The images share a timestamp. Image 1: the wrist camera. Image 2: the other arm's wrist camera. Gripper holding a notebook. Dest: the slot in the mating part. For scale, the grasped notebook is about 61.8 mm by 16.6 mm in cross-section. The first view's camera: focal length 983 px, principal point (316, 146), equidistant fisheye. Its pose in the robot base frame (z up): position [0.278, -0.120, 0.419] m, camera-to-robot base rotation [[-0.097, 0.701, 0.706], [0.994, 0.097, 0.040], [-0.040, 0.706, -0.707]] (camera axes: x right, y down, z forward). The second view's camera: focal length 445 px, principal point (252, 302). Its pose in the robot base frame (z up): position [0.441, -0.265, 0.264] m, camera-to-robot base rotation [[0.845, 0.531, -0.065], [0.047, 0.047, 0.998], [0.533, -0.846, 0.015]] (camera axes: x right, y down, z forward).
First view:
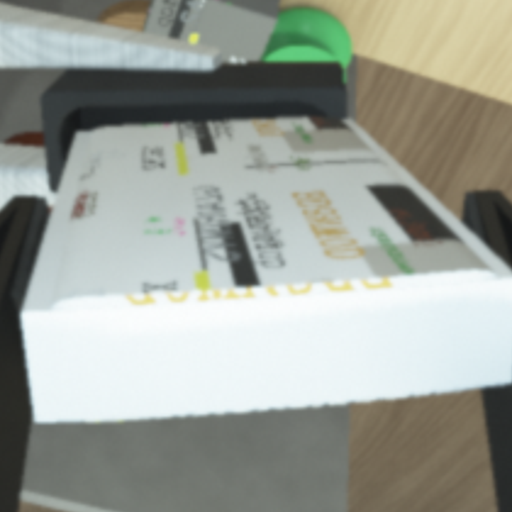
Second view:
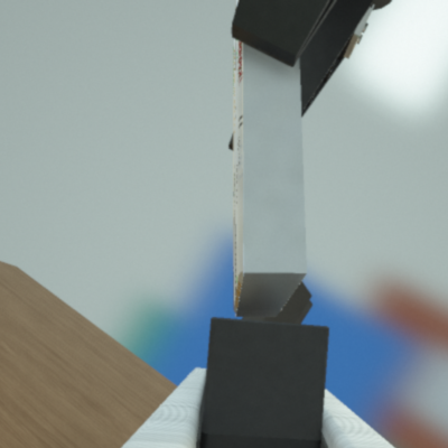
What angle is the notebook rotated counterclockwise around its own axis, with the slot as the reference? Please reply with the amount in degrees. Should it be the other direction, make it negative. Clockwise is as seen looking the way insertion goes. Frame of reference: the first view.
0
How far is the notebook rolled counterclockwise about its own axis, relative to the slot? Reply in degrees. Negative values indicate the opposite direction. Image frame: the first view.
0
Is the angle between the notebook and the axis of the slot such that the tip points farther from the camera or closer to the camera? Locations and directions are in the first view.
Farther
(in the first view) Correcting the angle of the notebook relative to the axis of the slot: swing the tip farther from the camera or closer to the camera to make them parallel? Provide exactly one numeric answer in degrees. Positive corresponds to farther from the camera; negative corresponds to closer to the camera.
-7
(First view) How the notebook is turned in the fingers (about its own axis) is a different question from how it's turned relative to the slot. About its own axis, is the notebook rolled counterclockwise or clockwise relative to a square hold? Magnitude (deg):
0°
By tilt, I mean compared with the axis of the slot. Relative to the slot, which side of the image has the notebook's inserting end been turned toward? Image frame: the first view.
Left
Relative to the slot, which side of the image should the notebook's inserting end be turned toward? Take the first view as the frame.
Right
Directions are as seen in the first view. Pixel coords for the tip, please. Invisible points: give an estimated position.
(218, 157)
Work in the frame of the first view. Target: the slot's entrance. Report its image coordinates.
(192, 142)
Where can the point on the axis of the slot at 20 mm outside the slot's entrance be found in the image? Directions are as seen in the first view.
(182, 171)
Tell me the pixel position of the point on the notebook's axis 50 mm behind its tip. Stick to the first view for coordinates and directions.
(240, 224)
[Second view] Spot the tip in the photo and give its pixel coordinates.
(263, 300)
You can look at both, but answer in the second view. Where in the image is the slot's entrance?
(258, 320)
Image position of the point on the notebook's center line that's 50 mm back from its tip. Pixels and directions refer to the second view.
(261, 147)
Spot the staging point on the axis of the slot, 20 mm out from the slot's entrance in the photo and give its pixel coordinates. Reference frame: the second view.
(264, 251)
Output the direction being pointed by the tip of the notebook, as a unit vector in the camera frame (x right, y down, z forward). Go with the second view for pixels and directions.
[0.01, 0.98, -0.20]
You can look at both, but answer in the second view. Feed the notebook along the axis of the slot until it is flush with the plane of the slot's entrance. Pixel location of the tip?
(261, 321)
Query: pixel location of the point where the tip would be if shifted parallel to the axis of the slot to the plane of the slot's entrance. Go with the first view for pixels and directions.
(220, 148)
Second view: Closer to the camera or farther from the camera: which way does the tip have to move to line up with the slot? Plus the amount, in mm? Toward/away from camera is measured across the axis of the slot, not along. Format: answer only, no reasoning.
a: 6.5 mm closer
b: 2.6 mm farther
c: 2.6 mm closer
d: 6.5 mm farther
a
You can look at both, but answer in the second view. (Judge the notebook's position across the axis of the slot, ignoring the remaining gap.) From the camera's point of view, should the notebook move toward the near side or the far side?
Toward the near side.
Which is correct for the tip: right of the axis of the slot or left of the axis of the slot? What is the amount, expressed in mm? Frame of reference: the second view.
Right, 1.0 mm
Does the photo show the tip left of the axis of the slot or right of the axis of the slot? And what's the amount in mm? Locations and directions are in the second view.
Right, 1.0 mm
